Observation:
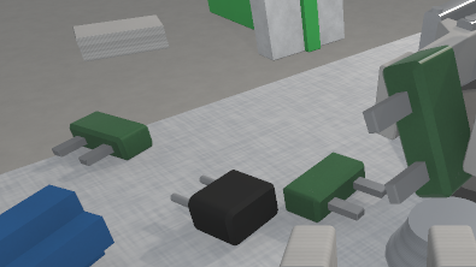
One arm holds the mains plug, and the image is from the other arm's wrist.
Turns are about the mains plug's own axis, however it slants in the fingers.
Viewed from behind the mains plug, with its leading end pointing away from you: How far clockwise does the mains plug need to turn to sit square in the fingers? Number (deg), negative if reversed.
-28
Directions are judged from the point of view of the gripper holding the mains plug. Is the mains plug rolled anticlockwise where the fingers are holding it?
No
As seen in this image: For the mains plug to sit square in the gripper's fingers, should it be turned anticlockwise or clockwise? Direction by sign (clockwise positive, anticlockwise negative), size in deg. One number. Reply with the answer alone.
28
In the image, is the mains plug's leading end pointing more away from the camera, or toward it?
Toward
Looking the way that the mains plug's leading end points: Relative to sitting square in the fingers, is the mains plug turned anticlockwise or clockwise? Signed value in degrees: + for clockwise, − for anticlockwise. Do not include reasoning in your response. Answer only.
28
